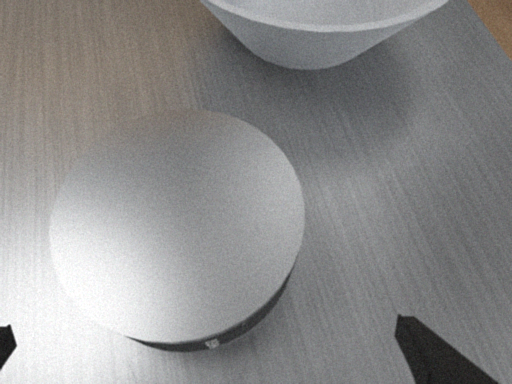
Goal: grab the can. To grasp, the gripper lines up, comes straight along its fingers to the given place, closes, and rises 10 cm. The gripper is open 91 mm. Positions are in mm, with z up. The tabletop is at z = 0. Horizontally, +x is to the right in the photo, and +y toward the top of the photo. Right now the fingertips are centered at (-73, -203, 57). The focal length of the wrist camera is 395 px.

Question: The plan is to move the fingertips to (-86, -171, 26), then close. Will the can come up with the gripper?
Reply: Yes
